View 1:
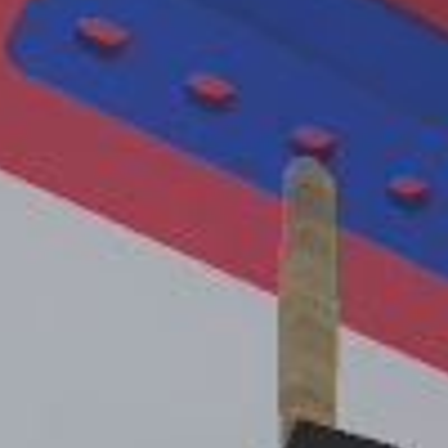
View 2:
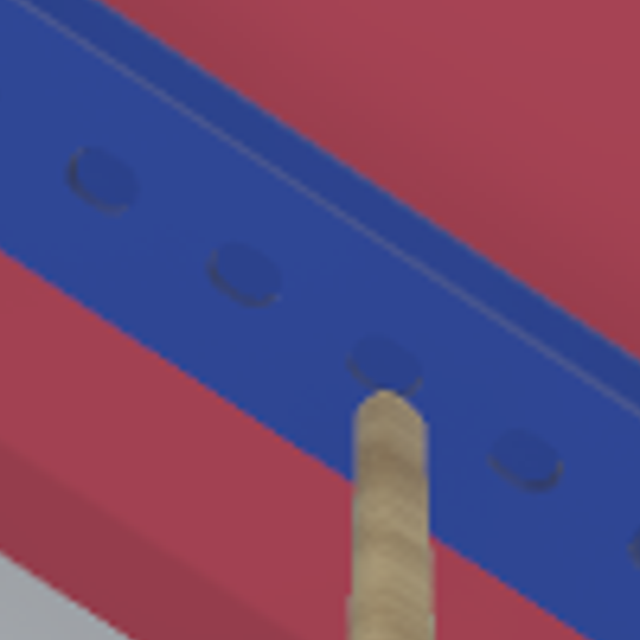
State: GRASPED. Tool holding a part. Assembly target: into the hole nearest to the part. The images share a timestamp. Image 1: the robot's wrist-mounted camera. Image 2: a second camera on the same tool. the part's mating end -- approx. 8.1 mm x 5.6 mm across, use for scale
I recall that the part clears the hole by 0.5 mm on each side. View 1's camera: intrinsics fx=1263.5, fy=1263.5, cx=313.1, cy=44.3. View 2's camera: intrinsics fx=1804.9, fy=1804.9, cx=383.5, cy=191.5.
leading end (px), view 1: (309, 168)
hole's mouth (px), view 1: (312, 146)
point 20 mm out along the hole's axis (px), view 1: (319, 221)
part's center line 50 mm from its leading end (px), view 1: (307, 340)
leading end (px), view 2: (390, 407)
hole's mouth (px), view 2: (385, 368)
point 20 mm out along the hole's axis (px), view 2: (375, 412)
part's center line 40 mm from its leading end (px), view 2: (391, 600)
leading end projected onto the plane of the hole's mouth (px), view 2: (394, 387)
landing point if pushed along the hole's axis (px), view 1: (306, 135)
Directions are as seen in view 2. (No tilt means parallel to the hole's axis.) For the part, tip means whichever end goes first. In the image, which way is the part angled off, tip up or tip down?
Tip up
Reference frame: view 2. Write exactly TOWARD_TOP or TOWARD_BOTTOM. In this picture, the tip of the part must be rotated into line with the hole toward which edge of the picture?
TOWARD_BOTTOM
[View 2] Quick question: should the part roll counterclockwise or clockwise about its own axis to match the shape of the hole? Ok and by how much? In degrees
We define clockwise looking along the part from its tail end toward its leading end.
counterclockwise, 3 deg
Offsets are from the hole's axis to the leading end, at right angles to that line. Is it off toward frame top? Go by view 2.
No
